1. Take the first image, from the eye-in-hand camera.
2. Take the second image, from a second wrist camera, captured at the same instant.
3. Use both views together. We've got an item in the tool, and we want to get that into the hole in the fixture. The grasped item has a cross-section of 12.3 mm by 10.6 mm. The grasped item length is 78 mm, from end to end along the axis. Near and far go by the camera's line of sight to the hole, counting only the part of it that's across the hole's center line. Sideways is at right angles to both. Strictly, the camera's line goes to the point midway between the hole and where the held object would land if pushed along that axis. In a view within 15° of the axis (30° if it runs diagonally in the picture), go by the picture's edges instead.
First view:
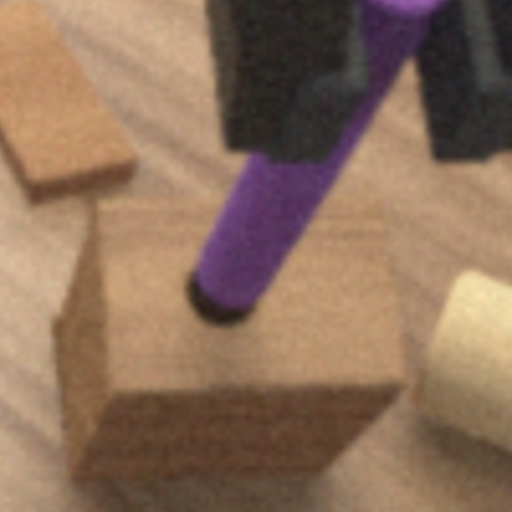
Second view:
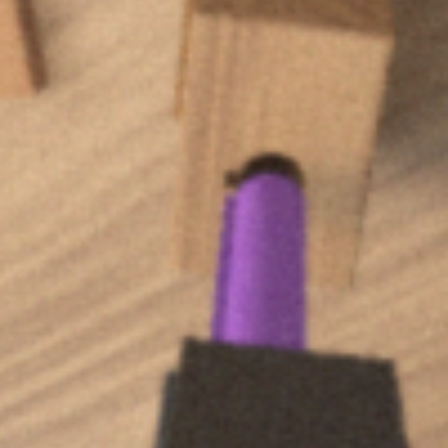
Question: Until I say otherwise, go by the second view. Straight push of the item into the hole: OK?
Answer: Yes. It's lined up and straight, so guide it straight in.
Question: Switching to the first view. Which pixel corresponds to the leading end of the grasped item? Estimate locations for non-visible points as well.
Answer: (233, 272)
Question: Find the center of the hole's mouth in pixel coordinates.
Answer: (223, 291)
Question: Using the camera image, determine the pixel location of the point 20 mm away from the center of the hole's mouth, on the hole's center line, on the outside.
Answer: (254, 234)
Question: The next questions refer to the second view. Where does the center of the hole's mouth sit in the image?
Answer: (271, 185)
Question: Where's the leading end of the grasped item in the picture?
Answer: (270, 205)
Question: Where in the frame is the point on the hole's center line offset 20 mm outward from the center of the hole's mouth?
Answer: (268, 249)
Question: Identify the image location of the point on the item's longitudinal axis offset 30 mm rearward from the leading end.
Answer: (266, 312)
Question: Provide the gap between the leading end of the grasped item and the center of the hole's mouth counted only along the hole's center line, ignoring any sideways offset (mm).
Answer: 6.9 mm
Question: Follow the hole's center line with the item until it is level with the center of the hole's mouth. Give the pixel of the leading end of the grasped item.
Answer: (271, 185)
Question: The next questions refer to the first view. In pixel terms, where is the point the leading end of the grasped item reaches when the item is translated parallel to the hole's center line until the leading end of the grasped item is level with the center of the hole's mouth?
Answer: (223, 291)
